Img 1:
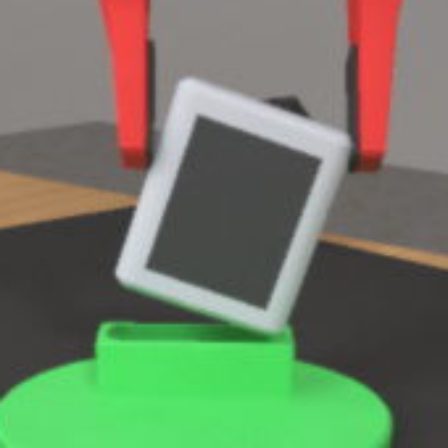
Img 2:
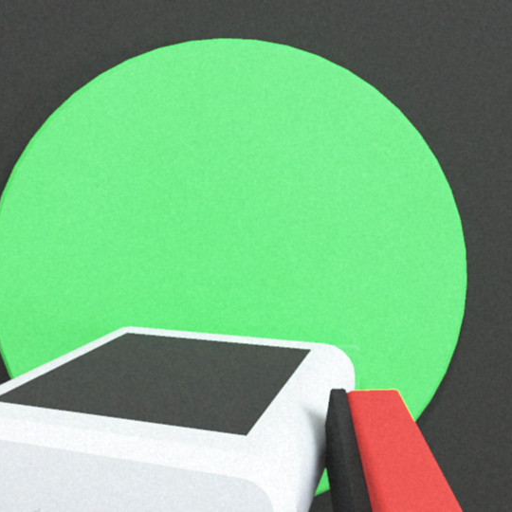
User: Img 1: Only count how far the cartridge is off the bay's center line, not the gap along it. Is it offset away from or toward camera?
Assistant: Toward
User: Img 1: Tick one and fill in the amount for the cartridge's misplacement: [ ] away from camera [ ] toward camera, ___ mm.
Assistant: Toward camera, 5.9 mm
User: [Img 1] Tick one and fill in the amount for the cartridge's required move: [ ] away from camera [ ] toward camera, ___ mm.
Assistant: Away from camera, 5.9 mm
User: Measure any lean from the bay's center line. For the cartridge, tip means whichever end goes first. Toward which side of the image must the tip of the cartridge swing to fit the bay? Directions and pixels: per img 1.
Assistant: Right
